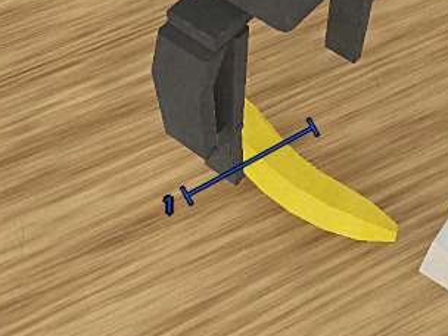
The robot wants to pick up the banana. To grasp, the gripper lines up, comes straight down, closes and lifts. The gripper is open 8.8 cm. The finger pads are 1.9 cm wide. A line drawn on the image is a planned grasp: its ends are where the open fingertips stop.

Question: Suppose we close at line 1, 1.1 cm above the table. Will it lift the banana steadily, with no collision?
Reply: Yes
